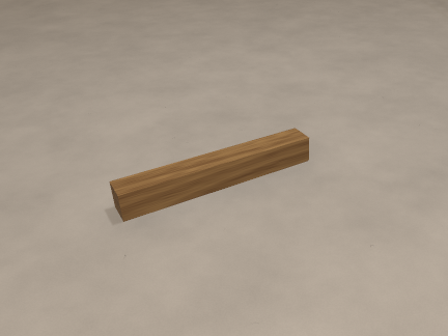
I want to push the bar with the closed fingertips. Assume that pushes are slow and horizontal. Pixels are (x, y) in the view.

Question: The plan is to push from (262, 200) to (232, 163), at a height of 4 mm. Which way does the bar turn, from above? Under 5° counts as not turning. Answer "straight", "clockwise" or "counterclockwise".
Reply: counterclockwise
